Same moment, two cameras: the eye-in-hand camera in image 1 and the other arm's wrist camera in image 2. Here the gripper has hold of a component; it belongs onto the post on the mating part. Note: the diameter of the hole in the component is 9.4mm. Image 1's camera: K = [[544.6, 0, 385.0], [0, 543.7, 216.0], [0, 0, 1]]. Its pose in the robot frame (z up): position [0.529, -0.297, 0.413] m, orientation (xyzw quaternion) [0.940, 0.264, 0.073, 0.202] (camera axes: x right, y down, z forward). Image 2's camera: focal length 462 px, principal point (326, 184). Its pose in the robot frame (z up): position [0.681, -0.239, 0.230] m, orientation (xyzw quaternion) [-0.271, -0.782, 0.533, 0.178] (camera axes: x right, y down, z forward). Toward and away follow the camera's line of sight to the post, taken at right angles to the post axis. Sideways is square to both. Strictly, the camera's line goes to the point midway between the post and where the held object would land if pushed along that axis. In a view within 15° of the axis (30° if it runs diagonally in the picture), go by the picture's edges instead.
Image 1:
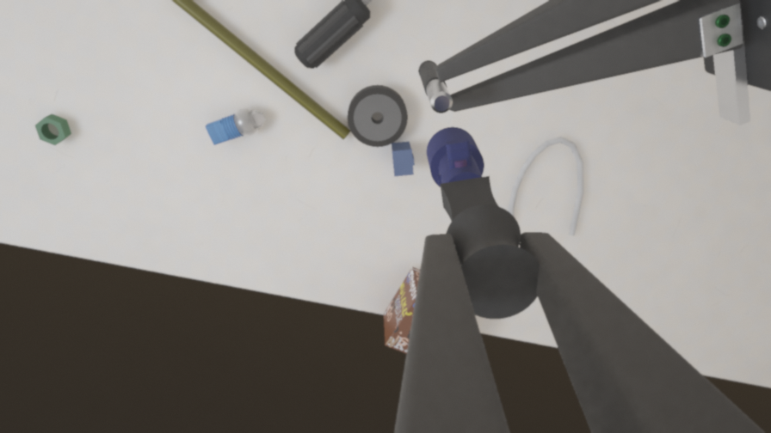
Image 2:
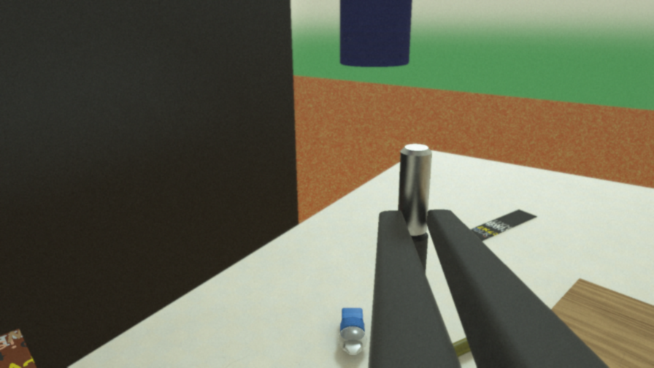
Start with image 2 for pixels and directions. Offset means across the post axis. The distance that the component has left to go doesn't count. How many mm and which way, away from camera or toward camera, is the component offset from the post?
1 mm away from the camera.

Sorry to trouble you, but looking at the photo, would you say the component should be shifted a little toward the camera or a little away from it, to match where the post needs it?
toward

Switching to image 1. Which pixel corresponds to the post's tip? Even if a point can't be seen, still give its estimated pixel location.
(441, 103)

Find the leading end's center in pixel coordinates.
(451, 150)

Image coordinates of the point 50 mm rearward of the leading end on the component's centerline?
(470, 203)

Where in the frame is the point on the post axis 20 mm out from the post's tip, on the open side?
(447, 116)

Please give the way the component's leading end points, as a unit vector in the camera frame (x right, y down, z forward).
[-0.01, -0.43, 0.90]

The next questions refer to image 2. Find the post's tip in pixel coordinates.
(416, 147)

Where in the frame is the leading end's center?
(374, 63)

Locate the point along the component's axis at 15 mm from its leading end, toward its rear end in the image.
(375, 5)

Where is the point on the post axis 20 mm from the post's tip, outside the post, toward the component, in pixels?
(420, 77)

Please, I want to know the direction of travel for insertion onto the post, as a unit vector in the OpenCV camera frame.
[0.01, 0.94, 0.34]

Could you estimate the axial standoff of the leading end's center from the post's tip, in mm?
23 mm

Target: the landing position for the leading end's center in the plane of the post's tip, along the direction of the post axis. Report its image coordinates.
(372, 145)

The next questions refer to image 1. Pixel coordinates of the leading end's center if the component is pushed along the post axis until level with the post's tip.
(444, 133)
